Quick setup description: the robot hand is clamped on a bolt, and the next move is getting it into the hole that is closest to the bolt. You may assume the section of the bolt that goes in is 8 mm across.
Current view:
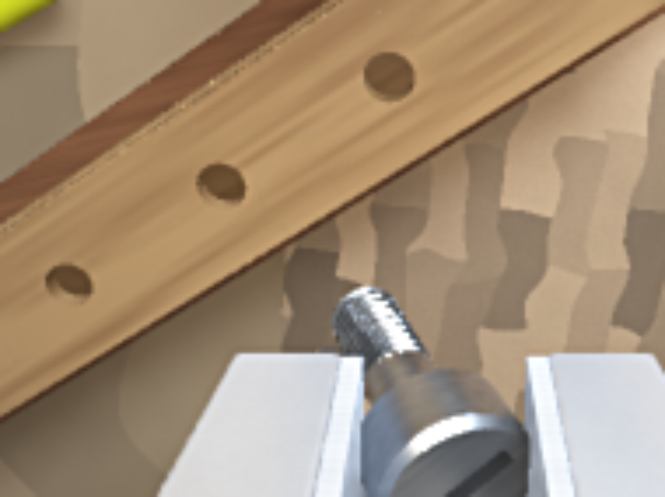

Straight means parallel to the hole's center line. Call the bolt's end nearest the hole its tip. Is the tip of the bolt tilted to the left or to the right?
The tip is tilted to the left.

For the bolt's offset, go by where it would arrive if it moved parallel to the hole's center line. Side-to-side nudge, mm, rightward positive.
-2.6 mm

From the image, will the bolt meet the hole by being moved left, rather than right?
Yes

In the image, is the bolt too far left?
No

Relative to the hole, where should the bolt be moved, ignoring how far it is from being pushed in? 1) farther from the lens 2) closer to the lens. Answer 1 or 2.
2
